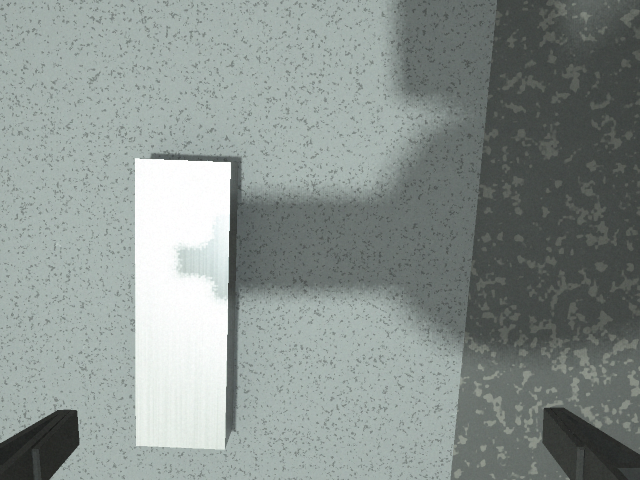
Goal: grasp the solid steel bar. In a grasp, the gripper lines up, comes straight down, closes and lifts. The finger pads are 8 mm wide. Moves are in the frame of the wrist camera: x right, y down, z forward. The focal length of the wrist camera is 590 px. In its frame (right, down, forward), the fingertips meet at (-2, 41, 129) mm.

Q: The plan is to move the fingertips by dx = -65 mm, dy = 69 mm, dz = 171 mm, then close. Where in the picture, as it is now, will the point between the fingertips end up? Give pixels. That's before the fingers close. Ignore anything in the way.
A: (188, 456)

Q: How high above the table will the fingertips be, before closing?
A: 12 mm

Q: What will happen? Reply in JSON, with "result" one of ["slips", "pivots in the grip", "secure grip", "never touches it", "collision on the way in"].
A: {"result": "never touches it"}

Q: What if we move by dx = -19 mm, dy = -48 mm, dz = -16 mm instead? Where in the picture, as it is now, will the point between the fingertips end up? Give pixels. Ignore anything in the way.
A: (210, 199)

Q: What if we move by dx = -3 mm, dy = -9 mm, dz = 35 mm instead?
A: (300, 355)

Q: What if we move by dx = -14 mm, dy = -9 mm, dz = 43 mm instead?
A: (265, 347)
